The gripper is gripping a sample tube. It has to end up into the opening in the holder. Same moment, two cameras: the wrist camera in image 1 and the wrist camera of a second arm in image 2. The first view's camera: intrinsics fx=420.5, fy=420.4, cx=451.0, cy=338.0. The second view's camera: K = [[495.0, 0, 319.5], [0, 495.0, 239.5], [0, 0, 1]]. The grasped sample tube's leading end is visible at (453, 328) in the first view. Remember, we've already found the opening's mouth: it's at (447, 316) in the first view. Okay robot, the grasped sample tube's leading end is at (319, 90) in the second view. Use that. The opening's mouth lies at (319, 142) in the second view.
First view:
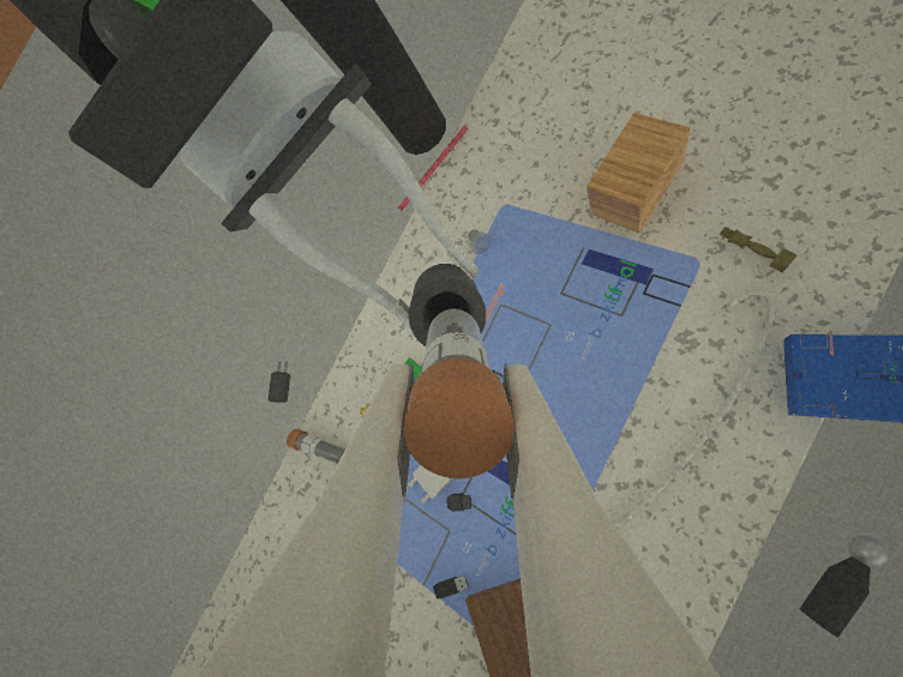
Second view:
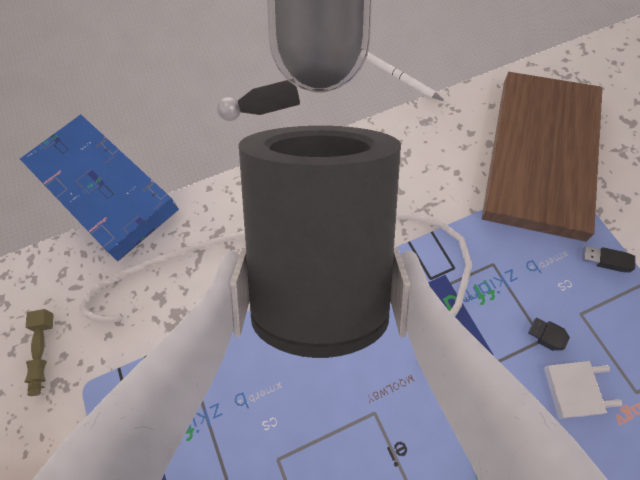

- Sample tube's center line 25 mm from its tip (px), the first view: (454, 345)
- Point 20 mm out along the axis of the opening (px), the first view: (448, 329)
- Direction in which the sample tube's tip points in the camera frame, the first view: [-0.01, -0.28, 0.96]
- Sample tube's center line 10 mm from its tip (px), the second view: (319, 41)
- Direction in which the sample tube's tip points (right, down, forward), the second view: [0.00, 0.89, 0.45]
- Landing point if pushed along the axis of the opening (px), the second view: (319, 138)
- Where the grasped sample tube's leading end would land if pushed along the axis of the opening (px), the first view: (452, 321)

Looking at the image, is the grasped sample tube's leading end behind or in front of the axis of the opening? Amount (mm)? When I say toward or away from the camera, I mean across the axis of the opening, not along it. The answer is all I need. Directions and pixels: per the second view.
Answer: 3.4 mm behind

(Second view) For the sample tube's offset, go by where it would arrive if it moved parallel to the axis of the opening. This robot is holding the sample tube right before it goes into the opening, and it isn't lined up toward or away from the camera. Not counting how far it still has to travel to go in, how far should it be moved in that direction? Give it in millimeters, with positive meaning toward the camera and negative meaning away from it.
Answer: +3.4 mm

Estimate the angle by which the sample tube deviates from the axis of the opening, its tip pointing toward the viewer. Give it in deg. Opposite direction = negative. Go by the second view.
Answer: -2

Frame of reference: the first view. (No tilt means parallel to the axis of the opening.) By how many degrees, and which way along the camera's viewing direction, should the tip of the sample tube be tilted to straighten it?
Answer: 2° toward the camera
